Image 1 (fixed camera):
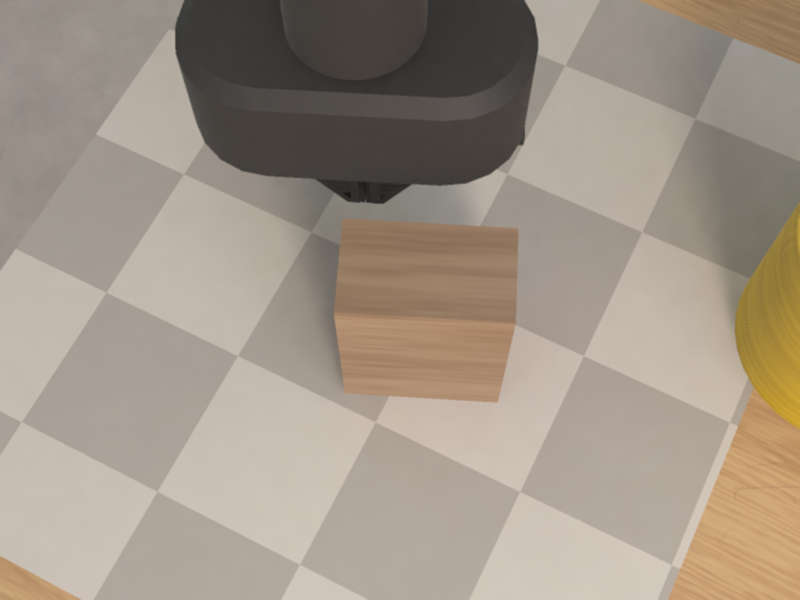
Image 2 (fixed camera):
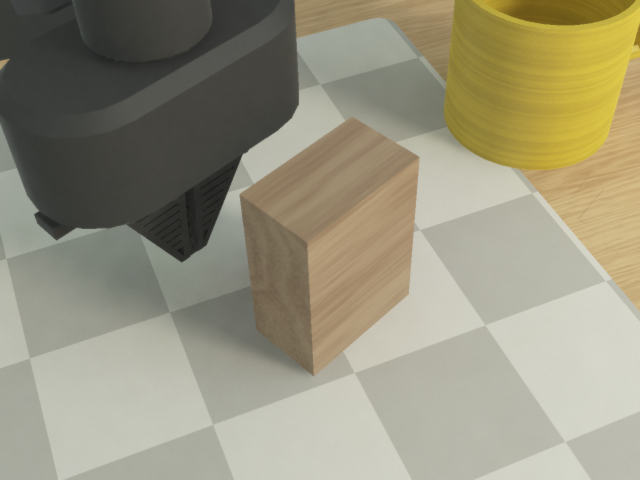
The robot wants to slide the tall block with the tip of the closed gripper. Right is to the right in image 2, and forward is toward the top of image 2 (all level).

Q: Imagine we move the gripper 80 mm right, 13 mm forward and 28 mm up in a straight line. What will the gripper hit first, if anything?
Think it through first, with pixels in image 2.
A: Path of the gripper's tip: [191, 251] to [374, 181]
Height above the table: 14 mm to 42 mm
After 63 mm, a finger hits the tall block at [281, 165].
Answer: The tall block
